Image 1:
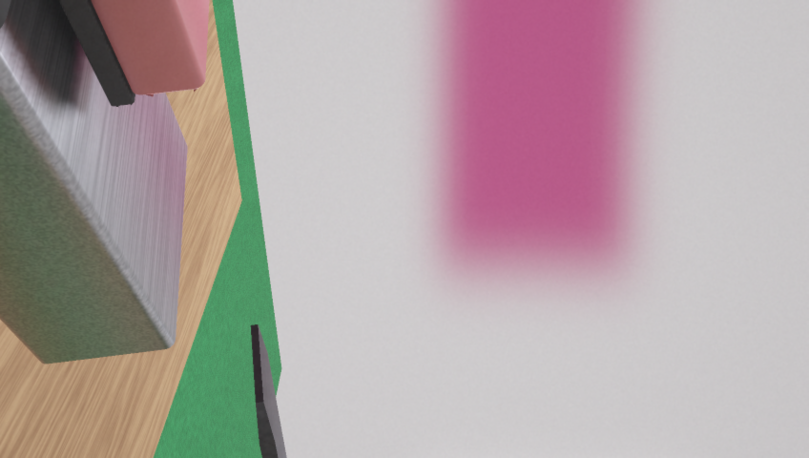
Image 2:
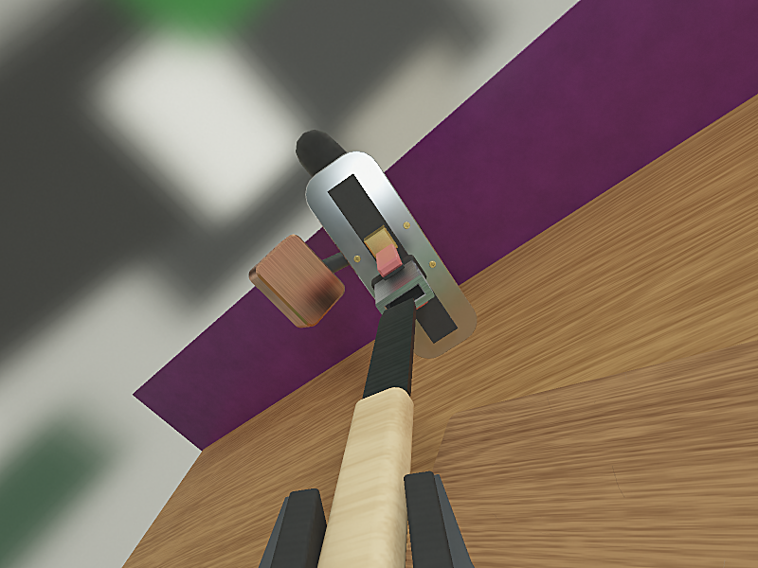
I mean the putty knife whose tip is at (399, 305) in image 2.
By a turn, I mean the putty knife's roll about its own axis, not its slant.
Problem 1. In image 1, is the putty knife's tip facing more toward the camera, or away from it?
toward
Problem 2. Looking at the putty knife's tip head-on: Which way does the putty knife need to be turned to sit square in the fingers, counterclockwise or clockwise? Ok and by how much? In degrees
counterclockwise, 21°
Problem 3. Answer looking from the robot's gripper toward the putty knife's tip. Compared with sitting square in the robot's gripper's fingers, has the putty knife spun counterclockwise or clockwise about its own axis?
counterclockwise
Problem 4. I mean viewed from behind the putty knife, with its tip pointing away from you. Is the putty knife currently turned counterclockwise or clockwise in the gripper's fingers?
counterclockwise
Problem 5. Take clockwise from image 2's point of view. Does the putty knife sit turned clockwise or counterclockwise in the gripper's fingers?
counterclockwise
